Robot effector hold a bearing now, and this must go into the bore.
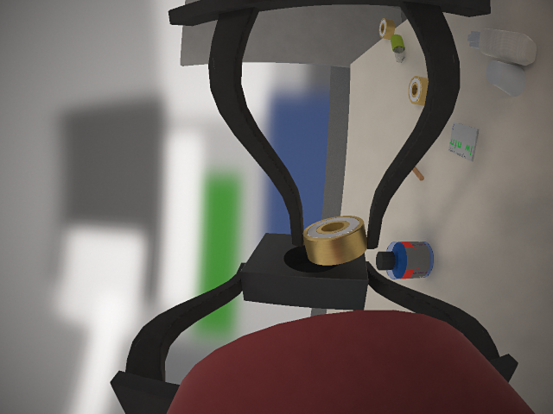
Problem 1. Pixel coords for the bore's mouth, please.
[312, 257]
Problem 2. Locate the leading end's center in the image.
[337, 249]
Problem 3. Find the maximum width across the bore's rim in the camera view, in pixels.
57
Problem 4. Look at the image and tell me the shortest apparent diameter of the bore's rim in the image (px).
28
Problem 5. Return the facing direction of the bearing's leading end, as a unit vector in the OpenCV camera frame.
[0.26, 0.94, 0.22]
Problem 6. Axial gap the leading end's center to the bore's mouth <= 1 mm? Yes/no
No
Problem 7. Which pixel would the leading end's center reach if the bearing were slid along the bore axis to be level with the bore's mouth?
[336, 264]
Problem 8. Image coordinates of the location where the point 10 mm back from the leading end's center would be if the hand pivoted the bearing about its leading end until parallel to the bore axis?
[338, 230]
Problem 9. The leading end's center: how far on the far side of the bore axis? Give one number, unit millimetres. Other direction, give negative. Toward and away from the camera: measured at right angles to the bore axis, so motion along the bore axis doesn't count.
-6.5
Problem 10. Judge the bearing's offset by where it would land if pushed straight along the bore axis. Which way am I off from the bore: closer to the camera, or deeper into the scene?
Closer to the camera.
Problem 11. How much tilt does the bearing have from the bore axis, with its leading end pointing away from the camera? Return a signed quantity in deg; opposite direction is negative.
-3
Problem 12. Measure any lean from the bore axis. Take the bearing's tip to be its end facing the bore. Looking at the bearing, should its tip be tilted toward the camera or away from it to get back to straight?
away
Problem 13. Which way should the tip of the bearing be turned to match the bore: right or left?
Left
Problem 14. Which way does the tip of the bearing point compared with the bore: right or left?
Right
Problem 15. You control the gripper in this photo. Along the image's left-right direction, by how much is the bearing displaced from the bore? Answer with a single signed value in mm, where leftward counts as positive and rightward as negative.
-12.1 mm
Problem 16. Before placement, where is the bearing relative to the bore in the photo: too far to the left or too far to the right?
It's too far to the right.
